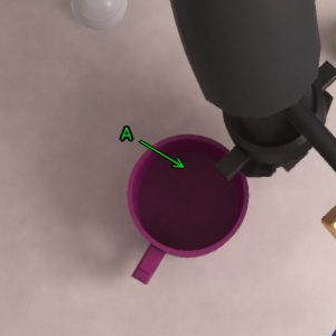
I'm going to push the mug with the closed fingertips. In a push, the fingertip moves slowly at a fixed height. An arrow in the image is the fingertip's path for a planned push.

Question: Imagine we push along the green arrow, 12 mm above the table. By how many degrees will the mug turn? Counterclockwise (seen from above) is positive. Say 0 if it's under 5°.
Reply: -14
